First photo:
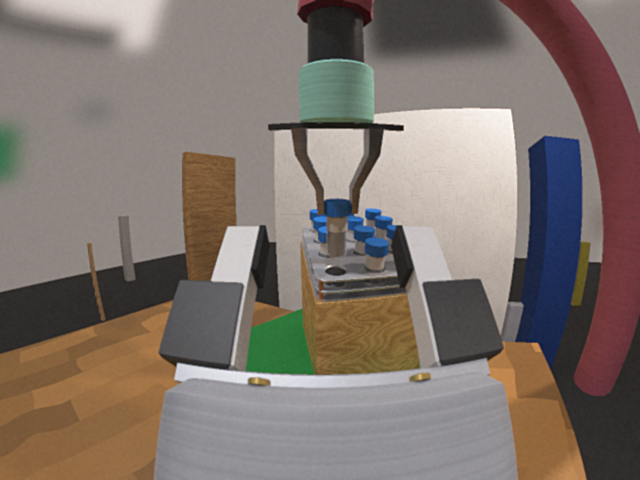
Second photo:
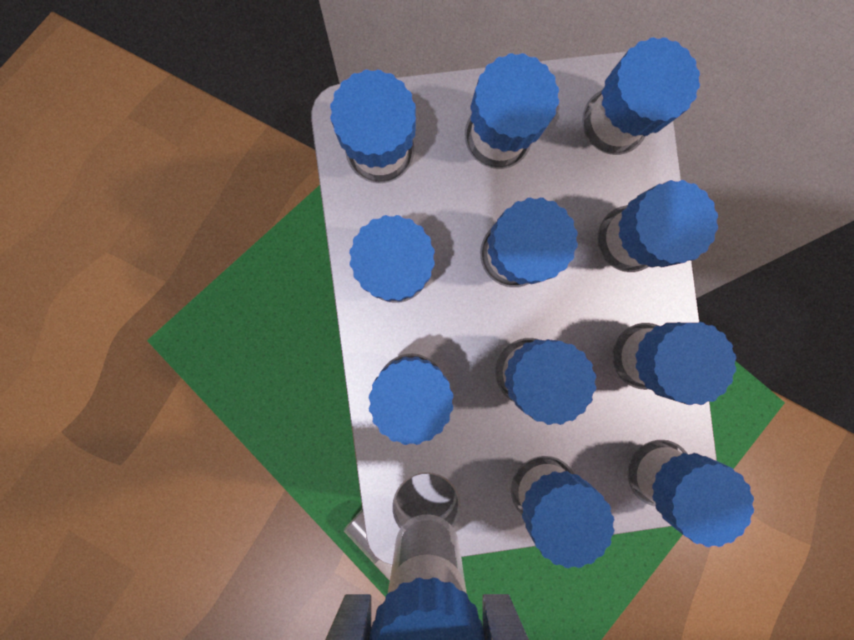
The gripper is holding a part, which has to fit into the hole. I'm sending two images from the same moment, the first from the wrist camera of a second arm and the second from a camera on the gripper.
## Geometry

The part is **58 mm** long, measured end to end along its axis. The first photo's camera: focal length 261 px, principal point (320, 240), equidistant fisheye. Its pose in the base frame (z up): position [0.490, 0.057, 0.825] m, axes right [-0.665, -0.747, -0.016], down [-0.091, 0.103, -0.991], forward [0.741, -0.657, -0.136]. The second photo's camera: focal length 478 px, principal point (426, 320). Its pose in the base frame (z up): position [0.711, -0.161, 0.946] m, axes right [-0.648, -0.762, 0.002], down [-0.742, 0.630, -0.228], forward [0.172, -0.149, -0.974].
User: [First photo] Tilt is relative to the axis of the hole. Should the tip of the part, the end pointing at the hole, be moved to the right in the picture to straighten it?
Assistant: No

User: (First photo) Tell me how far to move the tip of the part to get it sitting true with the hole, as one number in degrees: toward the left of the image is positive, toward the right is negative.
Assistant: 2°

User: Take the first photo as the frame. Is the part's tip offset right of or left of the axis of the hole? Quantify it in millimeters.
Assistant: 0.0 mm

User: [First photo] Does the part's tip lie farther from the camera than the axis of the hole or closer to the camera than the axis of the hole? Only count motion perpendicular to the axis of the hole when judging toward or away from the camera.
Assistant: closer
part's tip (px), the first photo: (336, 254)
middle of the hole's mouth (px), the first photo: (335, 270)
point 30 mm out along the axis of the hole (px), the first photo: (337, 245)
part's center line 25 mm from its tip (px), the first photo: (336, 232)
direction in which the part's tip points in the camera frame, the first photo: [0.01, 0.93, 0.36]
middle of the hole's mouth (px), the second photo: (426, 506)
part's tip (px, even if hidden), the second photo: (427, 545)
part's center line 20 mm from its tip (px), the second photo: (427, 577)
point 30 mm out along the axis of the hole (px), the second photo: (429, 543)
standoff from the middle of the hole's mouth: 21.7 mm
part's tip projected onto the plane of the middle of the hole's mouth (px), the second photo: (425, 518)
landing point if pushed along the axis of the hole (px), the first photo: (335, 272)
